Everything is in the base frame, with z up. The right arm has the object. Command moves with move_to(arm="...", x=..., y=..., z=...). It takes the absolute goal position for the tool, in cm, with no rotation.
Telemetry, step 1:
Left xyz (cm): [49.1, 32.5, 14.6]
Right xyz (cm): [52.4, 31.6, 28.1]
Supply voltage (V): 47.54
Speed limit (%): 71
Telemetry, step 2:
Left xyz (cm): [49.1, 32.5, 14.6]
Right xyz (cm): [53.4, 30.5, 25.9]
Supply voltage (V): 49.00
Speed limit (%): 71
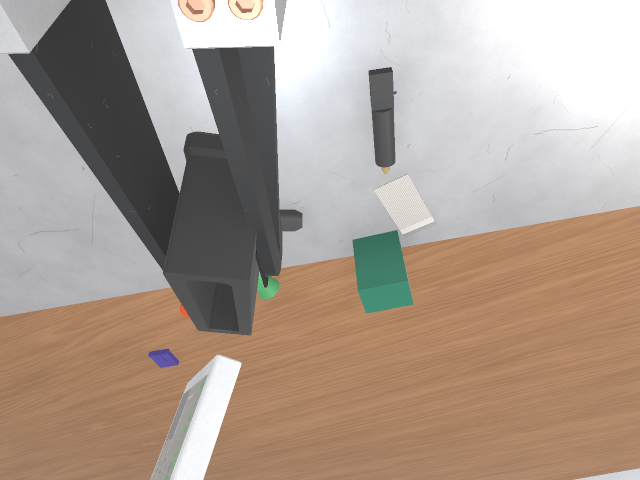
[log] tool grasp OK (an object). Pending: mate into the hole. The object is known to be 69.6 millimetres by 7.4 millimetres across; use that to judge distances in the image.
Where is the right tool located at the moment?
[53.4, 30.5, 25.9]
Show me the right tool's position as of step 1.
[52.4, 31.6, 28.1]
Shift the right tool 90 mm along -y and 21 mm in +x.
move_to(arm="right", x=55.5, y=21.5, z=25.9)
